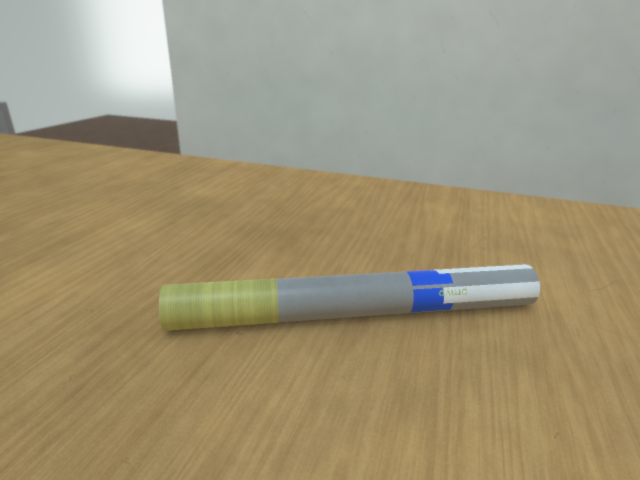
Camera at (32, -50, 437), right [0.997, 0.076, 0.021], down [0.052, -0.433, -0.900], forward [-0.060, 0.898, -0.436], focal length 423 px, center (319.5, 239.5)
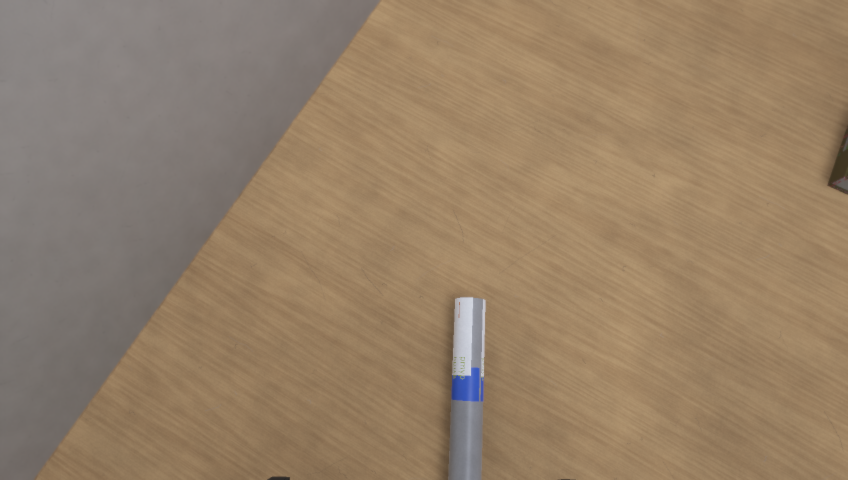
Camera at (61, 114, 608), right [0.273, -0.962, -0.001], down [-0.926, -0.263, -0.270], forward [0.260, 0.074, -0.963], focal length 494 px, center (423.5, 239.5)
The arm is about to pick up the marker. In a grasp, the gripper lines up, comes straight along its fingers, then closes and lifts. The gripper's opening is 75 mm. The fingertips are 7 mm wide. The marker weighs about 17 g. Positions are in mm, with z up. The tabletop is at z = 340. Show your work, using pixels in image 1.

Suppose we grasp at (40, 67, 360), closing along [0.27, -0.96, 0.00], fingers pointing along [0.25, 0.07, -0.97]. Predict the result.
Open fingertips: (340, 246) and (410, 380)
Their height above the table: 20 mm
Way in: clear.
Between the pads: nothing. They close 3 mm short of it.
Answer: The fingers miss it, and close on air.
